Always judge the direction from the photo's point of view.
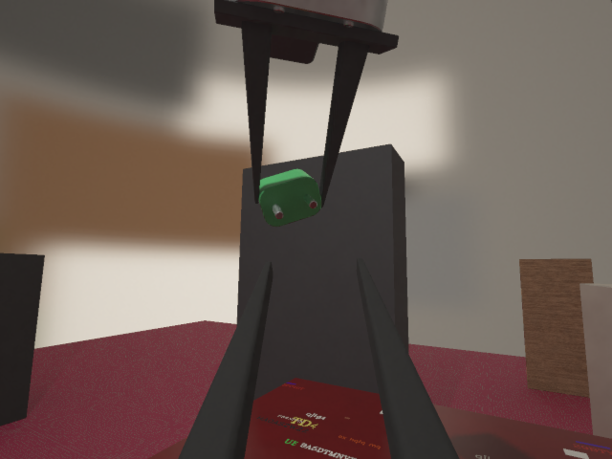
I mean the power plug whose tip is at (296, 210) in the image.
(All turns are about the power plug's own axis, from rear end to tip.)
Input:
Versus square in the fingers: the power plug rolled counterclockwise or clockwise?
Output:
counterclockwise

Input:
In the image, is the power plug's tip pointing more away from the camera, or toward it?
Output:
toward

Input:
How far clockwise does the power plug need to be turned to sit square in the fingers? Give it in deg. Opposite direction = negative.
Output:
21
